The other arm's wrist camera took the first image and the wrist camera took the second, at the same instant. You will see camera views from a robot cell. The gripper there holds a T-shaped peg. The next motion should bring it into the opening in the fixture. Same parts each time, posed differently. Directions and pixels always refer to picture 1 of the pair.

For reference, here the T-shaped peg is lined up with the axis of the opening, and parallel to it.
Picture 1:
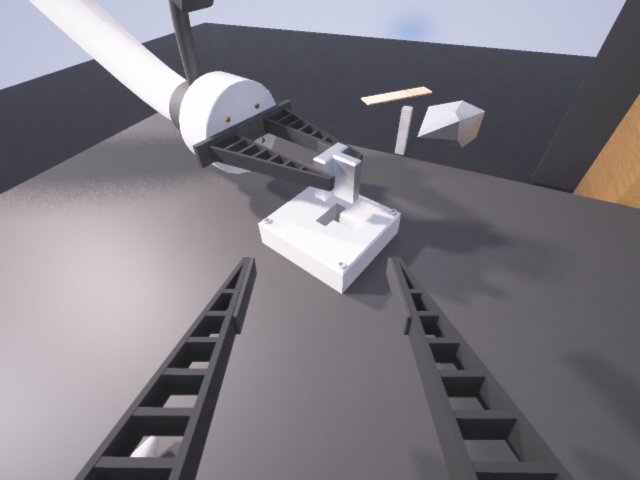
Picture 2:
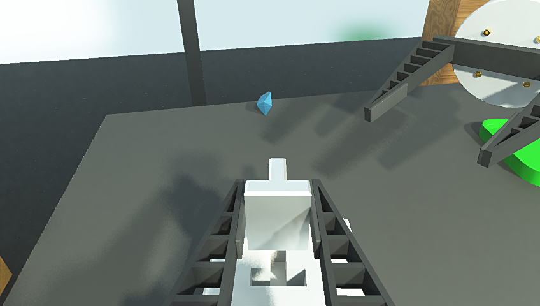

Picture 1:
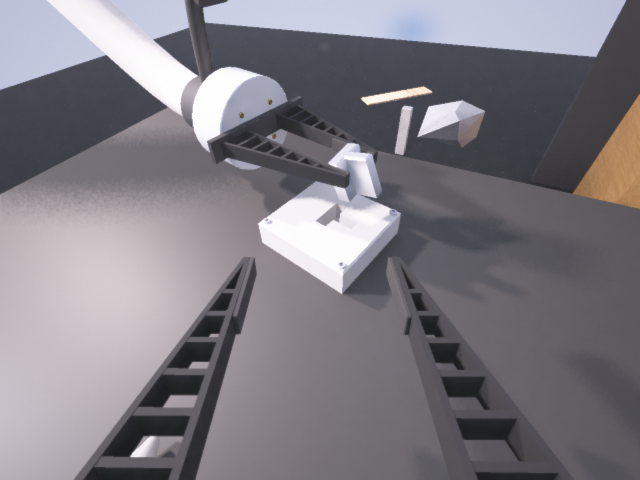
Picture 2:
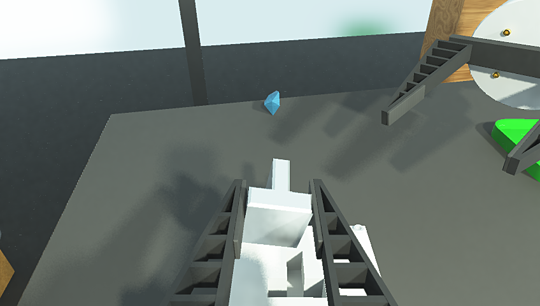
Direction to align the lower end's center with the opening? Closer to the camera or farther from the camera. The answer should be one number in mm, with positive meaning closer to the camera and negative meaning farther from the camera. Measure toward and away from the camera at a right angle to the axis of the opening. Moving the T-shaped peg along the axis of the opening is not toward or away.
4.8
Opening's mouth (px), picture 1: (339, 218)
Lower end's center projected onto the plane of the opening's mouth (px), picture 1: (362, 216)
